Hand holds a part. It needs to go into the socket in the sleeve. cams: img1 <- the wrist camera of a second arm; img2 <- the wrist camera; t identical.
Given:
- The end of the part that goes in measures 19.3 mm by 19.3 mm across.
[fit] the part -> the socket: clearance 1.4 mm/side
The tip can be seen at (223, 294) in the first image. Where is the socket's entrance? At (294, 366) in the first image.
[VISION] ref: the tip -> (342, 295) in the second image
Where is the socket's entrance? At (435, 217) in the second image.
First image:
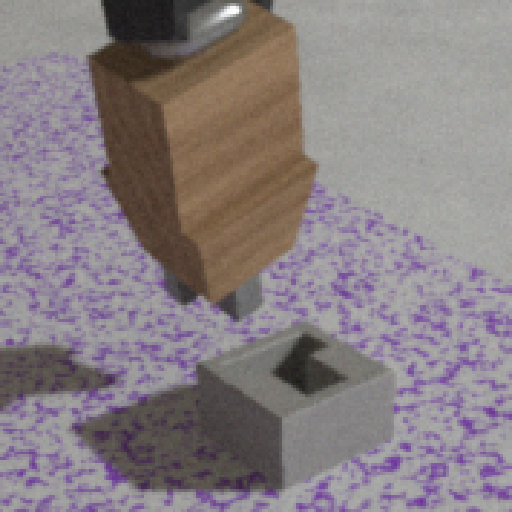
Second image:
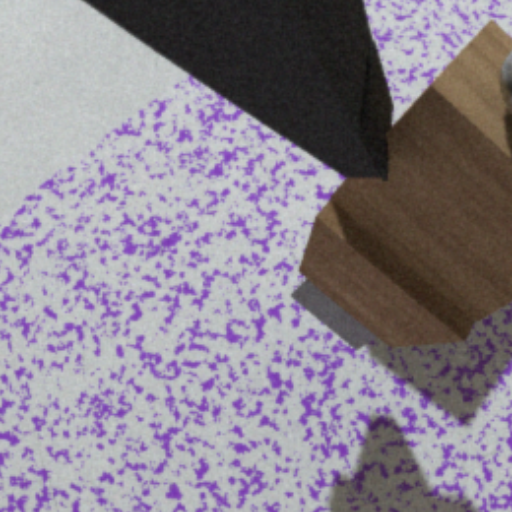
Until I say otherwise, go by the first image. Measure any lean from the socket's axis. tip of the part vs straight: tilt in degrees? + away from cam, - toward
+20°
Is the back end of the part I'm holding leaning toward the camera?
Yes.
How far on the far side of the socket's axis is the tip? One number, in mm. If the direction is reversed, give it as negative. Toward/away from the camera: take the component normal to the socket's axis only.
29
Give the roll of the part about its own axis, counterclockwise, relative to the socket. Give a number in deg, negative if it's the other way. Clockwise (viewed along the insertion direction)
5
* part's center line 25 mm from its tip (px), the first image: (214, 217)
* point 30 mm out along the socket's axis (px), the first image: (291, 239)
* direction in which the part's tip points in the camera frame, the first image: [0.12, 0.72, 0.68]
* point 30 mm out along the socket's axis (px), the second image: (464, 158)
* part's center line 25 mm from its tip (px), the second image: (393, 252)
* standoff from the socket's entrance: 3 mm
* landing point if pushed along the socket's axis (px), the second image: (341, 299)
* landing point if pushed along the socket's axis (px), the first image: (224, 306)
